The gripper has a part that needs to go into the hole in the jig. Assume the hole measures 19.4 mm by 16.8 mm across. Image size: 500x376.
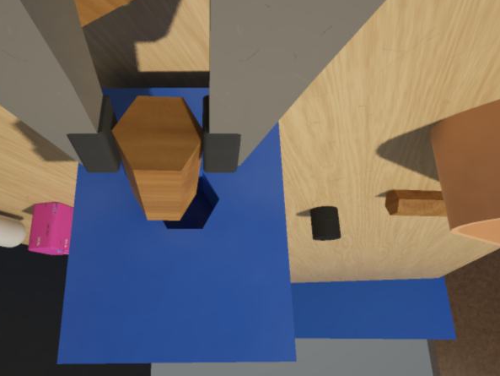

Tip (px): (164, 193)
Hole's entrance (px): (185, 199)
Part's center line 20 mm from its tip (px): (162, 169)
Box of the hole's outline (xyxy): [152, 171, 217, 229]
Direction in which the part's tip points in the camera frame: [-0.07, 0.35, 0.93]
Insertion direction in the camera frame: [0.00, 0.35, 0.94]
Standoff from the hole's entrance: 2.5 mm
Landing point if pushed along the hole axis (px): (165, 195)
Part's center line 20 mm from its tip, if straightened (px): (156, 169)
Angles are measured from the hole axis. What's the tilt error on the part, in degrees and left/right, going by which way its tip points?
4° left
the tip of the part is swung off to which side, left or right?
left
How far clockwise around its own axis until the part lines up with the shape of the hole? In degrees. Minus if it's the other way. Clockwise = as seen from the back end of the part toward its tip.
-1
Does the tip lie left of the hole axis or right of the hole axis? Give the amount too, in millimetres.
5.1 mm left
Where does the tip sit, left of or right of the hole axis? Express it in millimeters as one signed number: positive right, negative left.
-5.1
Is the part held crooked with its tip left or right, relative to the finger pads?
Left
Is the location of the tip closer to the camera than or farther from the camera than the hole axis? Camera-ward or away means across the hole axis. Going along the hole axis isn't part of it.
Farther
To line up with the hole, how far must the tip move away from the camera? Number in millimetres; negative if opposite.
-2.5
